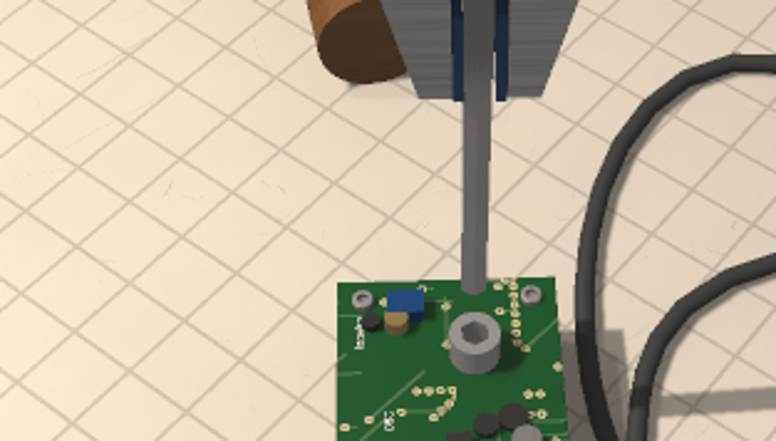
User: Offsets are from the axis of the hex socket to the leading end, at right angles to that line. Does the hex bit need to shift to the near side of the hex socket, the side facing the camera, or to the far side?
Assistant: far
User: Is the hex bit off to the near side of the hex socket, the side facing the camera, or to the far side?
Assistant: near
